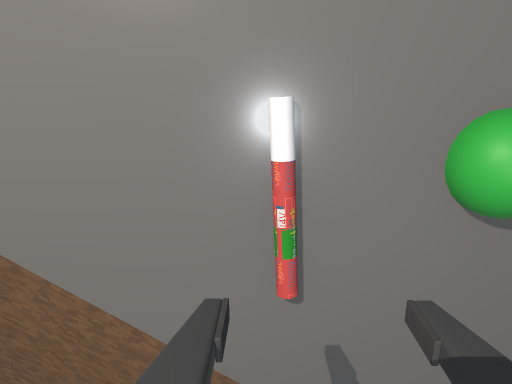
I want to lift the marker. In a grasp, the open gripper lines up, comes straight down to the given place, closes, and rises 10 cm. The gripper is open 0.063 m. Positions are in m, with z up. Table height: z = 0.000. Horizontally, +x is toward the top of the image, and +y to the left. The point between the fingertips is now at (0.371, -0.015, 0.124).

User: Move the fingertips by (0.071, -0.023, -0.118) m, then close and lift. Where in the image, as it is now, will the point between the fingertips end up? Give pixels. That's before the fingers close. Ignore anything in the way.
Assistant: (333, 100)

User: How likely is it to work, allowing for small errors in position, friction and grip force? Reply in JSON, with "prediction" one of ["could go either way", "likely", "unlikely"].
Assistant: {"prediction": "unlikely"}
